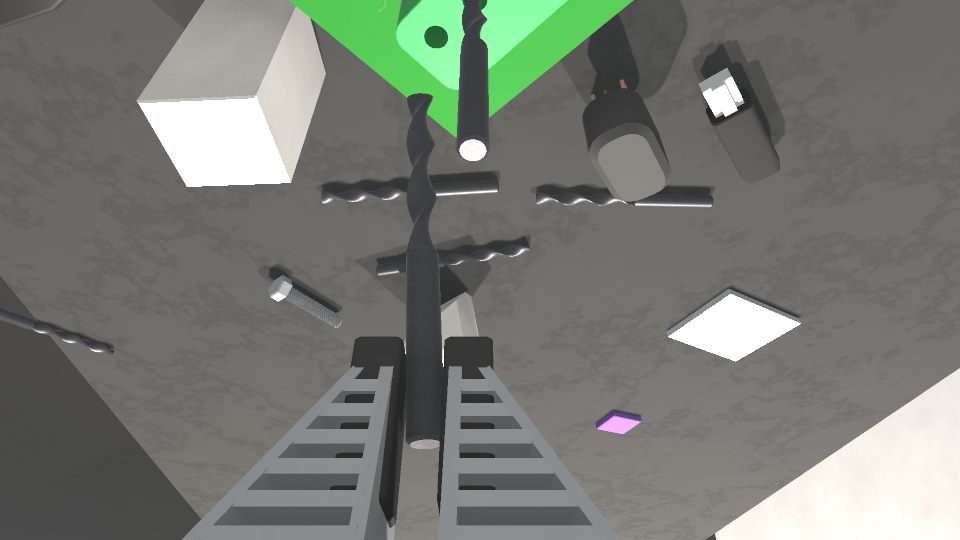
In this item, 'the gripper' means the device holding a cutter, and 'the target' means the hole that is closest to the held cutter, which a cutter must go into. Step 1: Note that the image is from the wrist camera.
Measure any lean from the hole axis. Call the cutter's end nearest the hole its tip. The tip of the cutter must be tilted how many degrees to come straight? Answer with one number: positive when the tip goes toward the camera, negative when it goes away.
-6°

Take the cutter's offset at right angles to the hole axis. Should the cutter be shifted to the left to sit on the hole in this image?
No

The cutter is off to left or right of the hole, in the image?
Left

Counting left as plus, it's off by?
2.4 mm

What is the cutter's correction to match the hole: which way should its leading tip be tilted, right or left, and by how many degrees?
Right, 5 degrees

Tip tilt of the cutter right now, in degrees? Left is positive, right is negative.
+5°

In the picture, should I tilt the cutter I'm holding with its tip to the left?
No
